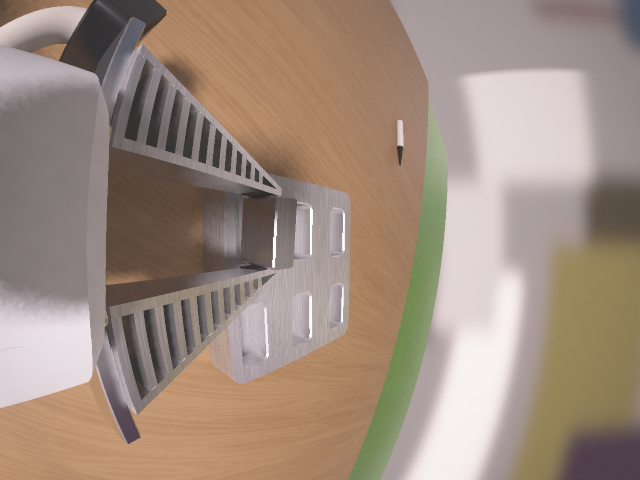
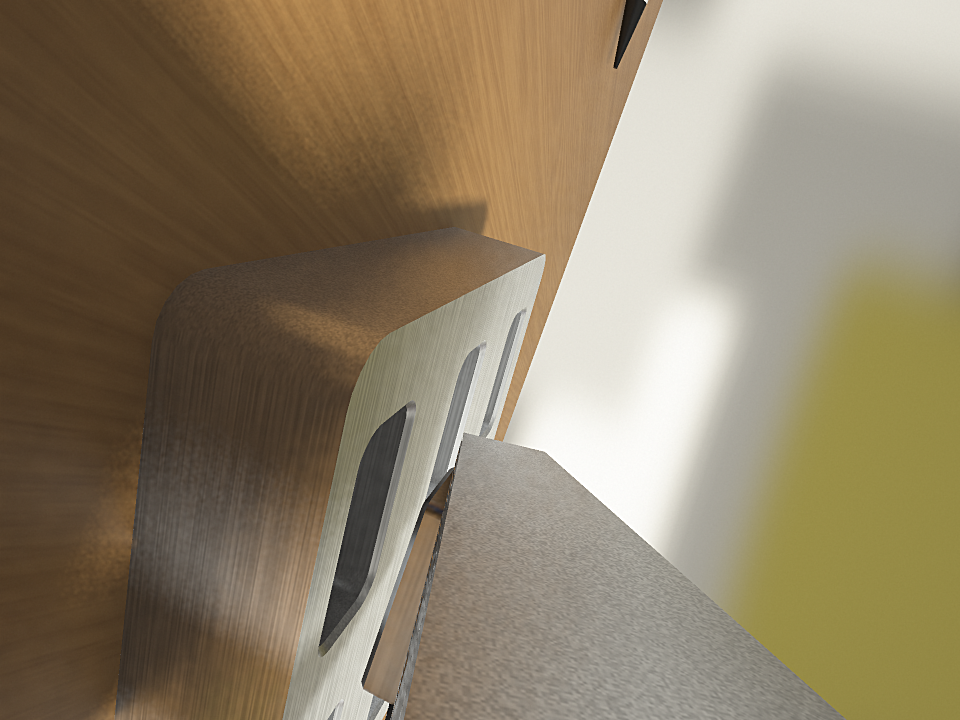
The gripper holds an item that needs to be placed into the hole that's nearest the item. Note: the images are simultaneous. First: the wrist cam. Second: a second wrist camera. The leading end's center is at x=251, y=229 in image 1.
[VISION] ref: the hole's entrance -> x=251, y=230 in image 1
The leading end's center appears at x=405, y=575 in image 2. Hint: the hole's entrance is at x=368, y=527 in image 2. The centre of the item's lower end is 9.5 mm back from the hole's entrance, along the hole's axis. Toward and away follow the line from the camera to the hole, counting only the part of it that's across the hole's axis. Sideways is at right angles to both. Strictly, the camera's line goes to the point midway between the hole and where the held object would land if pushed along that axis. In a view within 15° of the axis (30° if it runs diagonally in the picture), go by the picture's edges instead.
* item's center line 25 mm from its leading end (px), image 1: x=283, y=233
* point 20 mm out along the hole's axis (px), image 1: x=274, y=230
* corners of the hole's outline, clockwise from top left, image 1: x=239, y=195, x=264, y=198, x=264, y=262, x=238, y=265
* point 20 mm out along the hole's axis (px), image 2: x=485, y=575
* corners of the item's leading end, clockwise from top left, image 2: x=451, y=466, x=392, y=631, x=359, y=684, x=422, y=503
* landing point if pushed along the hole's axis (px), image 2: x=347, y=550
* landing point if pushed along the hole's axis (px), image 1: x=241, y=230
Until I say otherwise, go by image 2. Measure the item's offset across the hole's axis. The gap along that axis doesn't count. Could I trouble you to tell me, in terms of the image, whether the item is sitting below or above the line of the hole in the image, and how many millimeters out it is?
Below, 4.3 mm
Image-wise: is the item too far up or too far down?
Too far down
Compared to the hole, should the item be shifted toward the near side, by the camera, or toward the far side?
Toward the far side, 5.9 mm.
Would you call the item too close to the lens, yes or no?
Yes
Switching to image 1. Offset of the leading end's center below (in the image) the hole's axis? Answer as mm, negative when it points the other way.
-0.3
